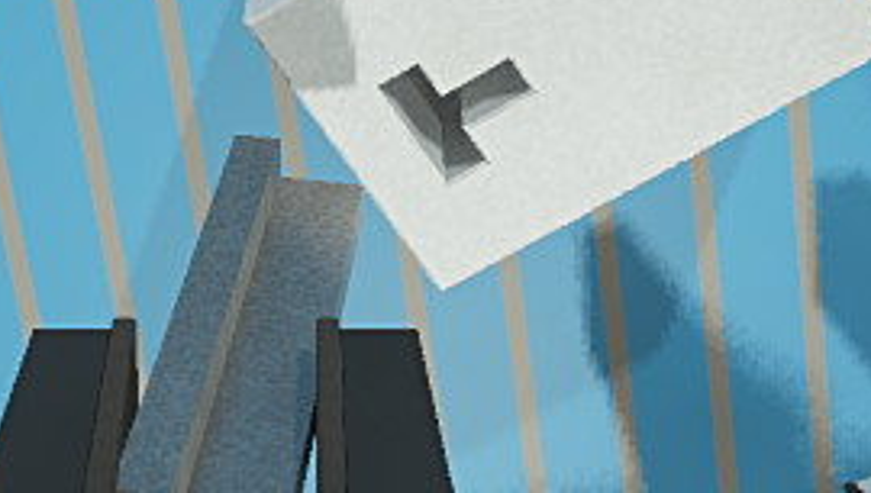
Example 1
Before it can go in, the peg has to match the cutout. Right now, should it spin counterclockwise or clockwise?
counterclockwise
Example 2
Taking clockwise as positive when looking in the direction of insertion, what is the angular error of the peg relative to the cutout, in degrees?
34°
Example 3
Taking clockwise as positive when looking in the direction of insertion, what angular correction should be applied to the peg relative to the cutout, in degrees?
-34°
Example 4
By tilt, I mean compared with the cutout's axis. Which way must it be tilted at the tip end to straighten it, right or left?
left
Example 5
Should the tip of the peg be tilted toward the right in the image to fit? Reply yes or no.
no
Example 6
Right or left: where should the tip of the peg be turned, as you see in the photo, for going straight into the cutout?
left
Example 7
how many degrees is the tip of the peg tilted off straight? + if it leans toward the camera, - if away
+4°
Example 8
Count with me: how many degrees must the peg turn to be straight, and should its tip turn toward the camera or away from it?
4 degrees, away from the camera.
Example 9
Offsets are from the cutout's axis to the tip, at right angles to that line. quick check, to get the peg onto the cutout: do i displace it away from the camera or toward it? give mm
toward the camera, 4.0 mm
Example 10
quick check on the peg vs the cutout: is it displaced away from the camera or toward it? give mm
away from the camera, 4.0 mm
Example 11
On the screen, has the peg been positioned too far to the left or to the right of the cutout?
It has been positioned too far to the left.
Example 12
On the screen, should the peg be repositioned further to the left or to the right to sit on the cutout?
It should be repositioned further to the right.
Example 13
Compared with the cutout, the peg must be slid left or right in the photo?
Right
